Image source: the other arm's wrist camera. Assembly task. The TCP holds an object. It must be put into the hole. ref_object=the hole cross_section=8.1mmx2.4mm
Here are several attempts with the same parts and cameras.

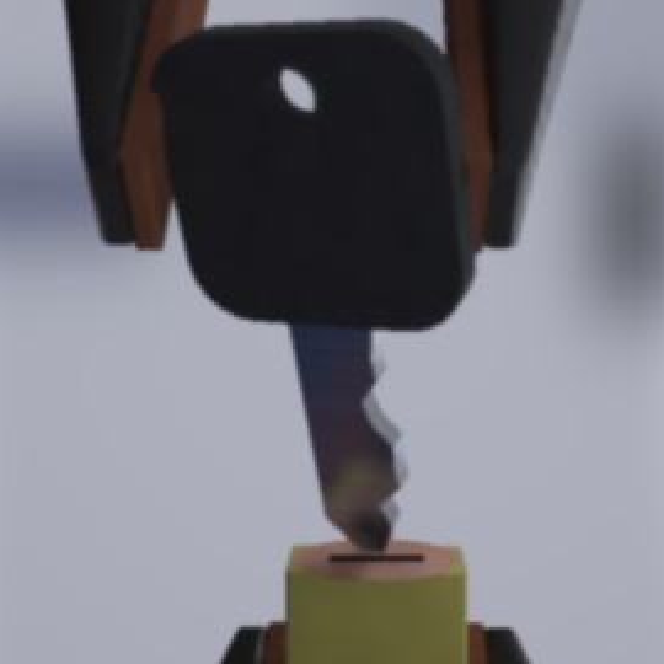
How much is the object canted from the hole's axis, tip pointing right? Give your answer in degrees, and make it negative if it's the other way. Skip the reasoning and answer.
8
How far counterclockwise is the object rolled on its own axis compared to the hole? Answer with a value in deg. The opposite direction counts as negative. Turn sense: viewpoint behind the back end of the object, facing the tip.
-24
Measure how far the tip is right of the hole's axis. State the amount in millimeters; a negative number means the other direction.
-0.1
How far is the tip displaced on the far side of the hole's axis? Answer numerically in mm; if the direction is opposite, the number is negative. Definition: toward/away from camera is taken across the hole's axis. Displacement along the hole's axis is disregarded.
2.5
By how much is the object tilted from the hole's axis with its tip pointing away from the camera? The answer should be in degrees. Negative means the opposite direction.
24
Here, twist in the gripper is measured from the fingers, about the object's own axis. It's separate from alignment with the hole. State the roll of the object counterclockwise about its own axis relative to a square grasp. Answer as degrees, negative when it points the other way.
-22
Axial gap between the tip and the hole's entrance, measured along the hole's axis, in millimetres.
0.6 mm

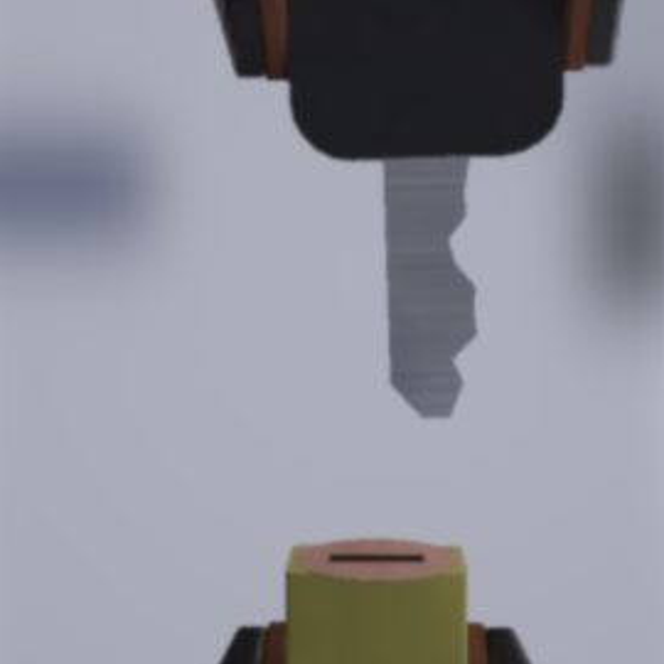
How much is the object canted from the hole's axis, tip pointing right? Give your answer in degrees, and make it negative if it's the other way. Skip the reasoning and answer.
2
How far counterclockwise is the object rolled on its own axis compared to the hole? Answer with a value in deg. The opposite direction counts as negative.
-1
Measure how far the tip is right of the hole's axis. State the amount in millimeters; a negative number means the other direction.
5.0
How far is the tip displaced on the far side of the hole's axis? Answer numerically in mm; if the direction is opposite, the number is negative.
2.3
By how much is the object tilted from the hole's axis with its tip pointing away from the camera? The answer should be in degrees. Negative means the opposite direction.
1
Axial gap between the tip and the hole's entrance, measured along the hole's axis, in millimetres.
11.7 mm

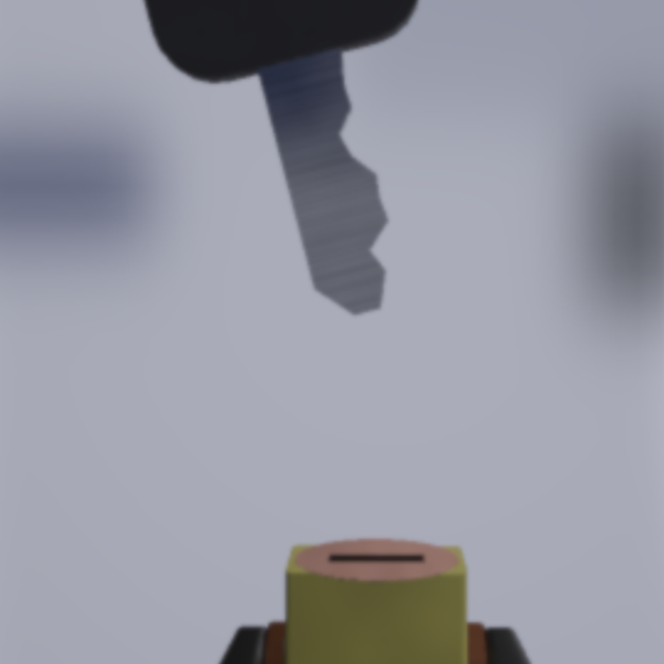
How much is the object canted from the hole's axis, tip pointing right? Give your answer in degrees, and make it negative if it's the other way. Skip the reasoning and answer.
15
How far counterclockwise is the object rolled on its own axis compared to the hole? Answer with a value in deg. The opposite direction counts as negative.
-1
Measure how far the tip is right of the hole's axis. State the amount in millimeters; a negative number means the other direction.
-0.9
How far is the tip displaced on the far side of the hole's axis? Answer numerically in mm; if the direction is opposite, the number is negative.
1.6
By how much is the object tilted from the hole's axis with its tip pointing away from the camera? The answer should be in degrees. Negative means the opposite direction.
-1
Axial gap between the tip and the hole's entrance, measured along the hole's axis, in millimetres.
20.7 mm

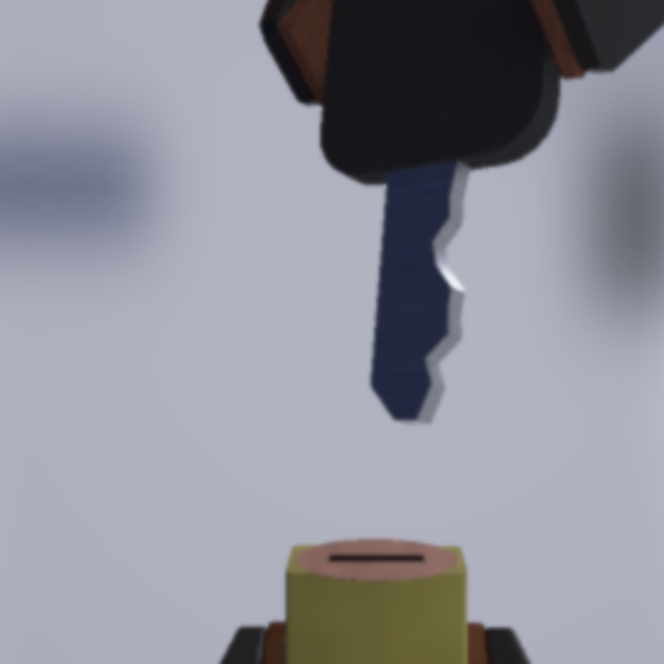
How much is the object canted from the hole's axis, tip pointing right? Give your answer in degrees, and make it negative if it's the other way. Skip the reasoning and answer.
-4
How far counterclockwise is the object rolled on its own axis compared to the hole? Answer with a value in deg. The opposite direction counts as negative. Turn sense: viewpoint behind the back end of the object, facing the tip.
-35
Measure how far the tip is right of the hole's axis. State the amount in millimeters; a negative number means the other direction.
2.9
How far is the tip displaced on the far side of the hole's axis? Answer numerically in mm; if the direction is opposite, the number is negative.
-2.0
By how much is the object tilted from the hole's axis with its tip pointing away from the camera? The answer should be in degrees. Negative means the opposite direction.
-17
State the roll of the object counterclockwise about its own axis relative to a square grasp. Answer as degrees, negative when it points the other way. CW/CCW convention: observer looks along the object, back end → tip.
-1
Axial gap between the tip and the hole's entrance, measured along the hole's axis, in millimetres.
11.8 mm

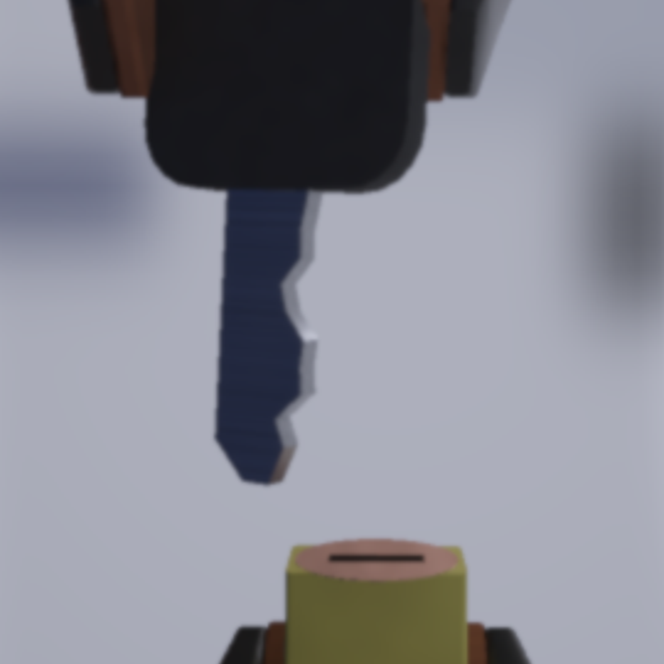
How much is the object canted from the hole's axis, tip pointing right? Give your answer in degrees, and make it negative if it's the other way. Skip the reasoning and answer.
-2
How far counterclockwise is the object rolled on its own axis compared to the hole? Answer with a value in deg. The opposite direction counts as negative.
-27
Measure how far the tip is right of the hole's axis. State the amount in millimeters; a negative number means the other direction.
-9.2
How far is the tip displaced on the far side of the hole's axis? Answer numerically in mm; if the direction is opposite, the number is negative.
-9.0
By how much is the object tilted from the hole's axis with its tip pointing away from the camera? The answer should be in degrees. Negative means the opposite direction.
-1
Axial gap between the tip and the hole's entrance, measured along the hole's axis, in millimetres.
8.2 mm

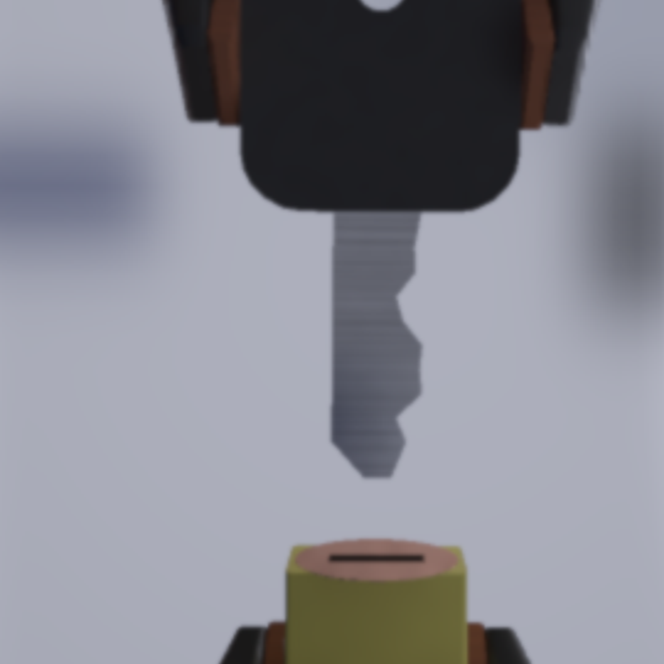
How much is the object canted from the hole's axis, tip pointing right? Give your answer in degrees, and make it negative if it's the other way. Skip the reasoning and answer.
0
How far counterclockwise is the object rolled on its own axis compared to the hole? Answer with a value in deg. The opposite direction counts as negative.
0
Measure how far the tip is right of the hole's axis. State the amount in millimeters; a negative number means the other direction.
0.0
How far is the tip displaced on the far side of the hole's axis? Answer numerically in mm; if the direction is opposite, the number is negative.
0.0
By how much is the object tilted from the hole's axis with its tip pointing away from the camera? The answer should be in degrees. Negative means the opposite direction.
0
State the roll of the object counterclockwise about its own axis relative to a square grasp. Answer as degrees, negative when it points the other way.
0
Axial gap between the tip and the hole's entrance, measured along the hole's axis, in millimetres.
7.0 mm

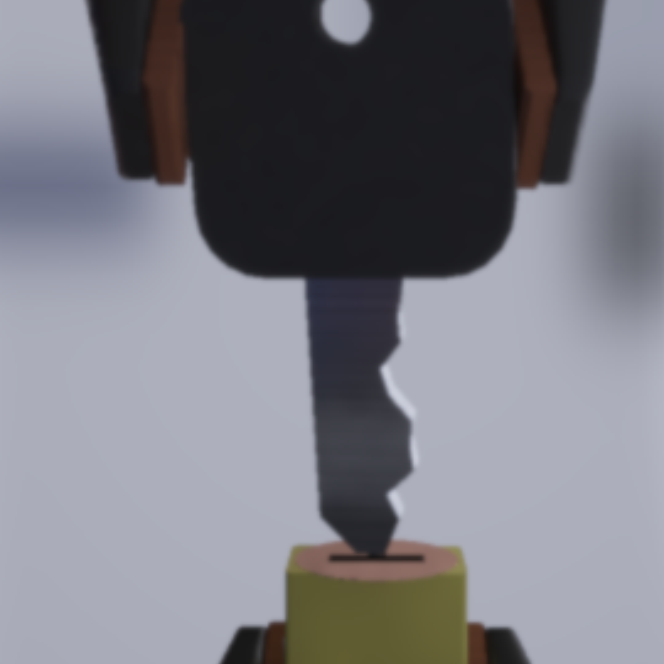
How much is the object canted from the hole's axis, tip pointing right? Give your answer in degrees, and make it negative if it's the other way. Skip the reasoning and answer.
3
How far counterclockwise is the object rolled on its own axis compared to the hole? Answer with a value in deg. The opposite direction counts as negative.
-9
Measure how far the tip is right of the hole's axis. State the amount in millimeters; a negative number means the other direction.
-0.3
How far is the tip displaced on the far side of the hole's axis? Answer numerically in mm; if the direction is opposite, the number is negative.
-7.3
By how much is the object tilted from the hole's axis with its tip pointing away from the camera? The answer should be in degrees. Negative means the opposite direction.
14
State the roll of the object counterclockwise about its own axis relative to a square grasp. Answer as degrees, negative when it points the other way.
-12
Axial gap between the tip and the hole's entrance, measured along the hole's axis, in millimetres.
2.7 mm

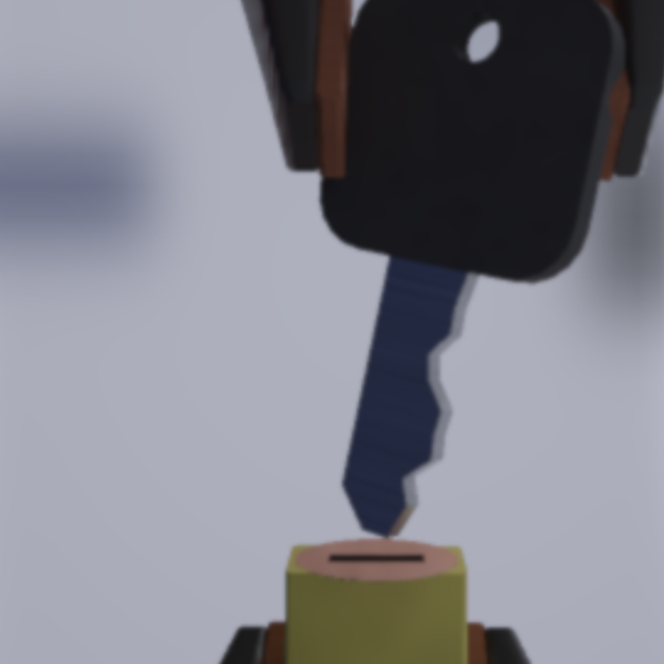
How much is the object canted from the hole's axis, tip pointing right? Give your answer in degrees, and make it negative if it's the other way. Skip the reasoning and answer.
-11
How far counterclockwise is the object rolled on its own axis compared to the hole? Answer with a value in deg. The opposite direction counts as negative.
-30
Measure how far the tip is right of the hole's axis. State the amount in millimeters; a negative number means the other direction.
0.3
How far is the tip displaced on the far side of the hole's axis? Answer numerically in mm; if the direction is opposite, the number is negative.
-3.4
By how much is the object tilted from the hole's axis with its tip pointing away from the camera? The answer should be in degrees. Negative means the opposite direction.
0
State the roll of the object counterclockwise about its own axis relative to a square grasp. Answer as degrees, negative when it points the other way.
-29
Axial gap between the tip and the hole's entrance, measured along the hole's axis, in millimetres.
3.0 mm
